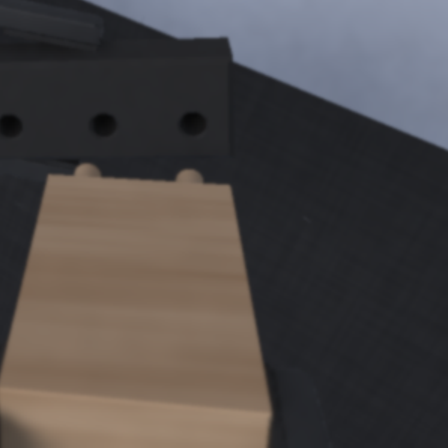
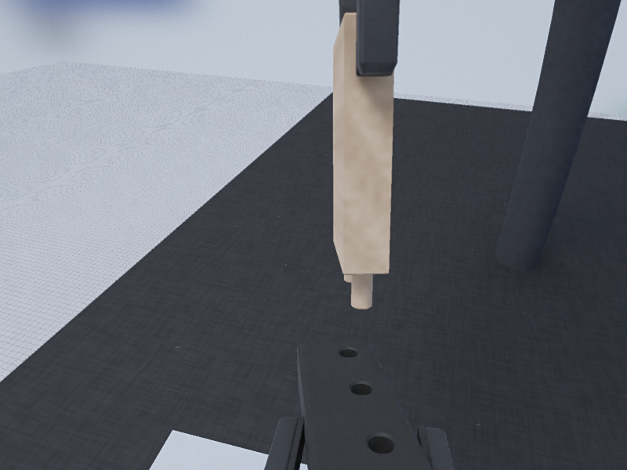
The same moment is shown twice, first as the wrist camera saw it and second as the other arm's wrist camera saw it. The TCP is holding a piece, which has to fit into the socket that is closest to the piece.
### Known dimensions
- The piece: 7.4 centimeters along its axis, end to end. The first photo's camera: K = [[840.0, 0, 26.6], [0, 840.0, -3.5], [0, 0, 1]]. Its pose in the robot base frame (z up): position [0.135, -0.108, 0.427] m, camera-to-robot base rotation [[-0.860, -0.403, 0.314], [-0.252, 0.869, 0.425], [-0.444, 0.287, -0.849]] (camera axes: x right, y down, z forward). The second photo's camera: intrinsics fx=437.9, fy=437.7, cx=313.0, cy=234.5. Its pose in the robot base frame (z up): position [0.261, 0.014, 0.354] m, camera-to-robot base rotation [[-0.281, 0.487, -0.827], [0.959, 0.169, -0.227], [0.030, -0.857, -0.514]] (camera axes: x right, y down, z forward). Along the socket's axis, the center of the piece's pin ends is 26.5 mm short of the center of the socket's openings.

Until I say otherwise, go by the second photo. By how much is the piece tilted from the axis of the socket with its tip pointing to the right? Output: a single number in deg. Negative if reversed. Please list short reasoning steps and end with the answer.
Tip at (356, 292)
50 mm back along its center line: (358, 123)
If it were straight, that would be at (358, 123)
The difference has a component of 0.3 px to the right
At about 3.6 px/mm, that's 0.3 / 3.6 = 0.1 mm
Its back end leans asin(0.1 / 50) = 0° that way
Final answer: 0
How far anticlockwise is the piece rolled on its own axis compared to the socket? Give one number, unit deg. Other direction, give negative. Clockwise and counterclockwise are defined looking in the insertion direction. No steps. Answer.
-4
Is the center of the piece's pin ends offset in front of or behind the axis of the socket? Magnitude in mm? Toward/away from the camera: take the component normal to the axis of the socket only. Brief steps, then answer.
The second photo: tip at (356, 292), socket at (354, 368)
The first photo: tip at (138, 177), socket at (148, 125)
Let g be the gap along the axis, d the offset away from the second photo's camera, and s the offset to the right in the second photo
s ≈ 0.6 mm
In the second photo it looks 22.1 mm out along the axis: 0.87 g + 0.49 d = 22.1
In the first photo it looks -2.1 mm across the axis (right is positive): 0.99 d - 0.14 s = -2.1
Solving: g = 26.5 mm, d = -2.0 mm
Final answer: In front, 2.0 mm
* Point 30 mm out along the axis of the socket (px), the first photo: (147, 184)
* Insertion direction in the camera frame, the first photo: [0.14, -0.28, 0.95]
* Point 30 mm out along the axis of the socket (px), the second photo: (355, 279)
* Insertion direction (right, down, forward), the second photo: [0.01, 0.98, 0.22]
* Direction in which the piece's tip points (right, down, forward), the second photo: [0.01, 0.98, 0.22]
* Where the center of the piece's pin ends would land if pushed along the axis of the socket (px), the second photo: (356, 371)
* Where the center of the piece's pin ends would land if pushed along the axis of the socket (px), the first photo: (139, 126)
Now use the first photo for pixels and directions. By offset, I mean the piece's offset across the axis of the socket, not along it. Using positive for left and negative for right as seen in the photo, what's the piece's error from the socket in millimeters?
+2.1 mm
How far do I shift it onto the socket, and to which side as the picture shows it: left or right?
2.1 mm to the right
